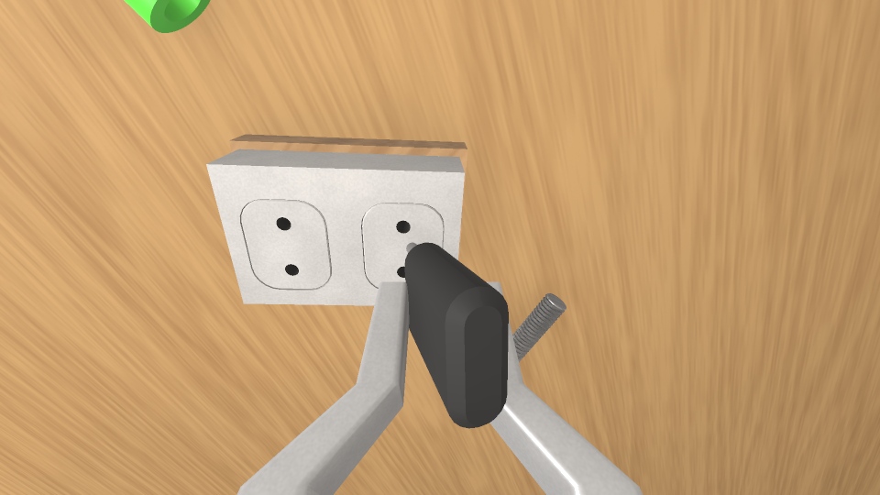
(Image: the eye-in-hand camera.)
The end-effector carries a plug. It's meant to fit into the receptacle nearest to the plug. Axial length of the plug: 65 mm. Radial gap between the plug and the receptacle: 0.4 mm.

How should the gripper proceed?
Tilt the plug's tail end 13° left and 16° farther from the camera, pivoting on its tip. Shift the plug 4 mm left and 7 mm closer to the camera. Then push it straight in.
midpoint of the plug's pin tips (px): (413, 272)
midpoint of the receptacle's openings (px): (403, 250)
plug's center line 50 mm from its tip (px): (457, 333)
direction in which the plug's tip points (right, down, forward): [-0.28, -0.22, 0.93]
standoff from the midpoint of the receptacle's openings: 4 mm
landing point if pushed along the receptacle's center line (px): (413, 267)
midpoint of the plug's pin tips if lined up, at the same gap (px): (402, 255)
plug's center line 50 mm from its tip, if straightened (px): (405, 381)
